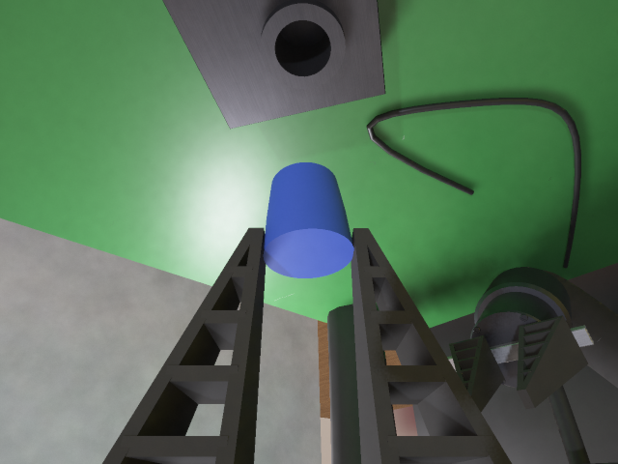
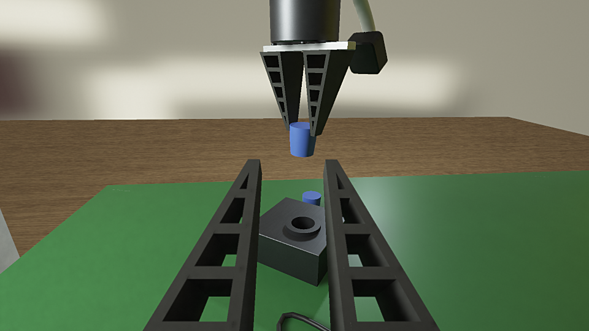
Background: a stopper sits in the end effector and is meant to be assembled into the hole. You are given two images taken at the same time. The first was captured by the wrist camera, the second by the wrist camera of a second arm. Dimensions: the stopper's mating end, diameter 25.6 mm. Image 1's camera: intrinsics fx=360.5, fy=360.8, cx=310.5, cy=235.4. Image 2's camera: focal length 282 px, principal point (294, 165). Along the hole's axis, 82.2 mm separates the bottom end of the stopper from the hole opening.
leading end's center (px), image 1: (304, 186)
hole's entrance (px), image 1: (303, 50)
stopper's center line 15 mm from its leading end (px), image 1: (306, 221)
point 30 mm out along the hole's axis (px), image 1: (303, 87)
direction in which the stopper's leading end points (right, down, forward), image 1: [-0.06, -0.81, 0.59]
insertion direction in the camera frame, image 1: [-0.02, -0.81, 0.58]
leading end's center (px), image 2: (302, 153)
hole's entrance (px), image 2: (303, 222)
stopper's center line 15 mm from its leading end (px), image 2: (303, 138)
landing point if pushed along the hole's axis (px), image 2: (300, 224)
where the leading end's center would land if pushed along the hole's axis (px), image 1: (303, 59)

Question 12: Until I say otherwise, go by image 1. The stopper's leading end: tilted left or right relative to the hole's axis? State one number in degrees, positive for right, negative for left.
-2

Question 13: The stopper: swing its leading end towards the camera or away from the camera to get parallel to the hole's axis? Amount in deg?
0 deg

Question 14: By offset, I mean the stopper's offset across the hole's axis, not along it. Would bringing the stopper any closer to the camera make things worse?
No

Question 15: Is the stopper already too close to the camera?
No

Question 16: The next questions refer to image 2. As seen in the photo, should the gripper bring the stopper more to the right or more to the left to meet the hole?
It should bring it more to the right.

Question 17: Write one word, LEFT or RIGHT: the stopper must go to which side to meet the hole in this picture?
RIGHT
